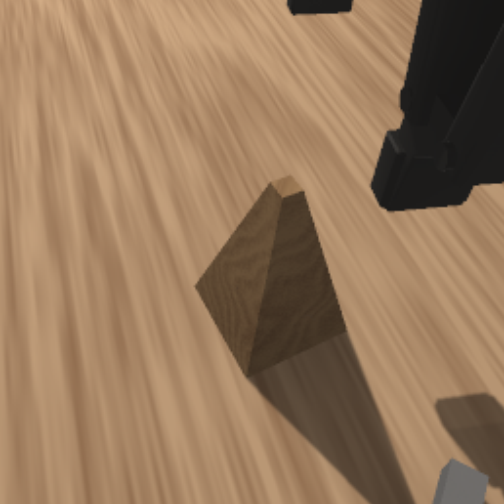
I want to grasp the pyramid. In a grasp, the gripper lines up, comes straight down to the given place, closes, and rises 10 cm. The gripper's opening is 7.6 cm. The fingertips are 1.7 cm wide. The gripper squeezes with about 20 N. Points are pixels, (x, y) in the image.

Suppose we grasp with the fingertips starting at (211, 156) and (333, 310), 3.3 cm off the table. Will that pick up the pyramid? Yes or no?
Yes
